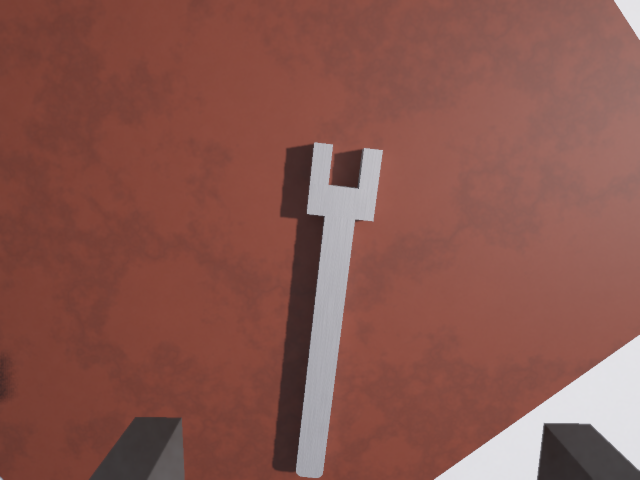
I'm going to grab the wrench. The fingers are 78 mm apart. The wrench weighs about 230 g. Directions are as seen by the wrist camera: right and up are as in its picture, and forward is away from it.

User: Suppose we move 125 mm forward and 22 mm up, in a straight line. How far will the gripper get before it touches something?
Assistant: All the way
